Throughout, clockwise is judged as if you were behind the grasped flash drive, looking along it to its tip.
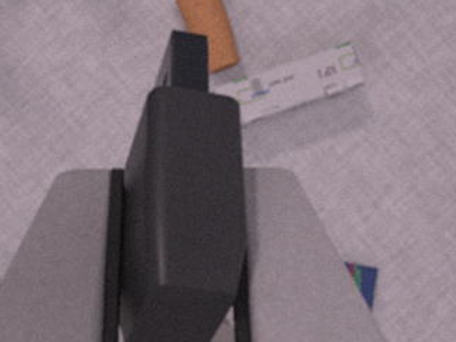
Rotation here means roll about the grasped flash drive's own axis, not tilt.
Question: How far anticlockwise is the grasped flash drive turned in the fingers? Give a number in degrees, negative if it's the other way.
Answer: -14
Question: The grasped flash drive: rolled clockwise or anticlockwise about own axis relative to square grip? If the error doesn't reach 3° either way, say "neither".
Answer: clockwise
